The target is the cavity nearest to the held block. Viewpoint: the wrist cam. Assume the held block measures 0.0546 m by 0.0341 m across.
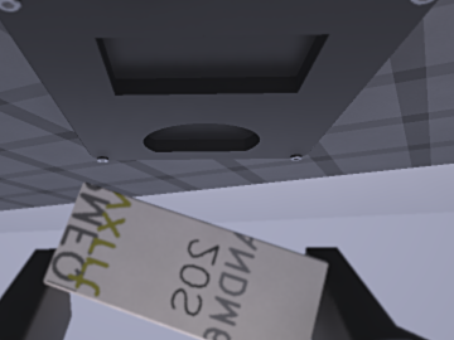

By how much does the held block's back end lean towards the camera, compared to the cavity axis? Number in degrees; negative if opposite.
1
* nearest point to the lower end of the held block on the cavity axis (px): (213, 232)
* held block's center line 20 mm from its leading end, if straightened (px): (201, 317)
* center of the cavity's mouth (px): (208, 68)
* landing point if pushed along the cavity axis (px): (196, 65)
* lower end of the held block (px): (200, 231)
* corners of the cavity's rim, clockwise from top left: (94, 37), (329, 34), (297, 93), (114, 95)

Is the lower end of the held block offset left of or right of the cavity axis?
left
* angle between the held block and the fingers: 58°
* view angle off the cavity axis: 64°
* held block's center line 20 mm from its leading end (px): (174, 313)
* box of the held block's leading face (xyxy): [86, 182, 325, 271]
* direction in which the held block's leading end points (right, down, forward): [0.32, -0.90, 0.30]
